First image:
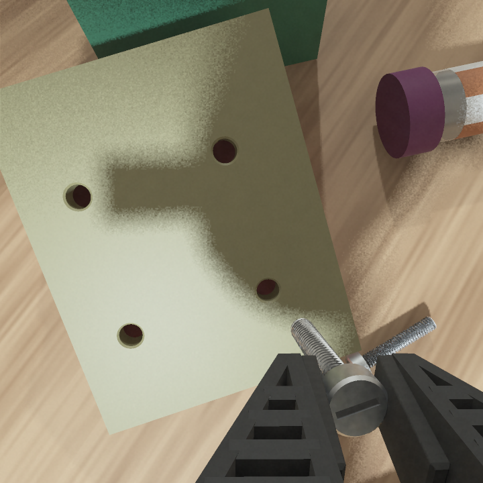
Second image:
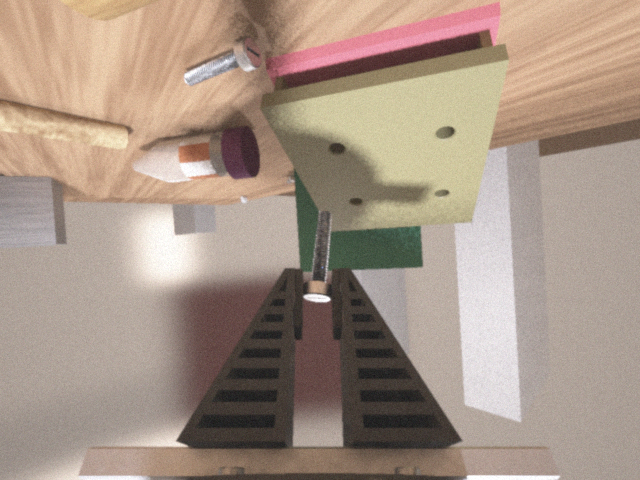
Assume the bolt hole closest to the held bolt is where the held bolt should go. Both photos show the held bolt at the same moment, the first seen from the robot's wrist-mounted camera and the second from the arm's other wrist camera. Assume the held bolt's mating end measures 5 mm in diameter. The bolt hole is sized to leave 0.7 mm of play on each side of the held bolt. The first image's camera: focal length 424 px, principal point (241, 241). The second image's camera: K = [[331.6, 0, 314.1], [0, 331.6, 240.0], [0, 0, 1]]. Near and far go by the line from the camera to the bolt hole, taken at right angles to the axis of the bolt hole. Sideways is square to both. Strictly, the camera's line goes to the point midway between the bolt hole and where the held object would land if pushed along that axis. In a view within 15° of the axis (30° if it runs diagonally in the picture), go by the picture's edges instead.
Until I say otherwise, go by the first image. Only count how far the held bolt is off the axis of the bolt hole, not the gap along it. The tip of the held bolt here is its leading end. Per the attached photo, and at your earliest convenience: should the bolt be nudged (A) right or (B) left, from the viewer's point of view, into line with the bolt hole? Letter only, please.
B
